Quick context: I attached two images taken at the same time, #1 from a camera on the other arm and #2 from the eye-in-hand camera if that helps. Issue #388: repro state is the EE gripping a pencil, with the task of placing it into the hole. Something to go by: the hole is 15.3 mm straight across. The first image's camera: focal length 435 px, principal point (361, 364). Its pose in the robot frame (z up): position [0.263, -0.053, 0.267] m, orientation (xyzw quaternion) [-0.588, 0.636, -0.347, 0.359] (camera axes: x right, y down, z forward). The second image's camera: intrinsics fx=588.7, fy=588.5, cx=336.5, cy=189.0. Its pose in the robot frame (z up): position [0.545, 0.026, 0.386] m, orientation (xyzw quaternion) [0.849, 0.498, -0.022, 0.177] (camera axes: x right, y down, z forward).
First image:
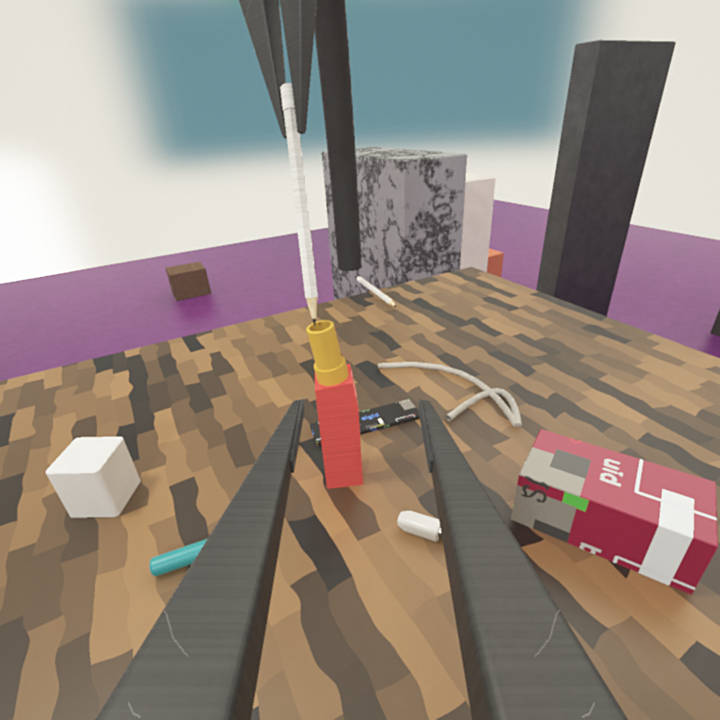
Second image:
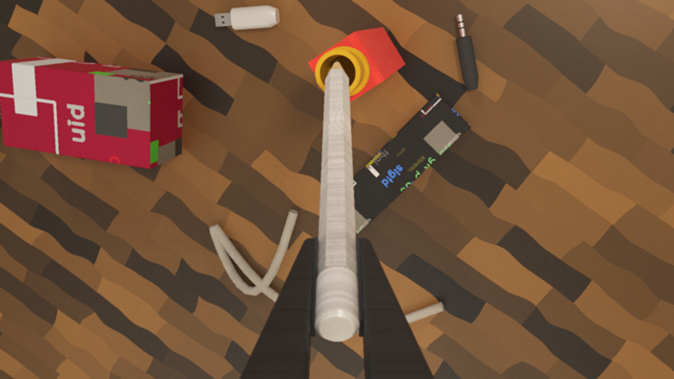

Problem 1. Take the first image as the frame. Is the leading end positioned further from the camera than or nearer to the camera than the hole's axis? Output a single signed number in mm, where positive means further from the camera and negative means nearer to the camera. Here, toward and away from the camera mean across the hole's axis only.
-4

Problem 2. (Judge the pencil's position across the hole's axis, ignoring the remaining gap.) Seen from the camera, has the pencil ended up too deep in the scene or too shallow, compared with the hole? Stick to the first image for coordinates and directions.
Too shallow

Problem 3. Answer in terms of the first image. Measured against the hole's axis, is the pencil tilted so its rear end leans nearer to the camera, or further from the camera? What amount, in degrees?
Further, 20 deg

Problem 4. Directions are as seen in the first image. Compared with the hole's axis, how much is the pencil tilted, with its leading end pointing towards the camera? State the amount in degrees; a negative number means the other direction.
+20

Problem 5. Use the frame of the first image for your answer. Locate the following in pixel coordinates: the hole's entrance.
(319, 326)

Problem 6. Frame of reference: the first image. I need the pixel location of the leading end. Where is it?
(314, 325)

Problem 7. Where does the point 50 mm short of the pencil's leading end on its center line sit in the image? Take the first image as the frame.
(306, 249)

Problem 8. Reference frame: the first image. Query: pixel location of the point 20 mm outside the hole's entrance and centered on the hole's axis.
(313, 299)

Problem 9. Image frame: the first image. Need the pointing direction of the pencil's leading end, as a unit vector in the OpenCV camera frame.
[0.09, 0.98, 0.17]

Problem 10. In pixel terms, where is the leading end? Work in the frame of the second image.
(337, 60)

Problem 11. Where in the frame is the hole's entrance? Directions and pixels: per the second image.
(337, 73)

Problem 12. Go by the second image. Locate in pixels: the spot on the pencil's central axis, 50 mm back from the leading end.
(337, 113)

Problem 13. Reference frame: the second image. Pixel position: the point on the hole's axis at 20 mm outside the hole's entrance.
(332, 74)

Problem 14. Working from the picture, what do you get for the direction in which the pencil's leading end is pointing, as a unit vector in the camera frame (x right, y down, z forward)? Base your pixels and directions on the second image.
[0.00, -0.54, 0.84]

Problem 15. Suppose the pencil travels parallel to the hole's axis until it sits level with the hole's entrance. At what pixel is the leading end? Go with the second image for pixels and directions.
(337, 60)

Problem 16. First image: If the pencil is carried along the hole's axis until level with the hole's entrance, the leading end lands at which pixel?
(316, 329)

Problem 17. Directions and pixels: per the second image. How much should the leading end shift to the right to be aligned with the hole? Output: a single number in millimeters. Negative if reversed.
0
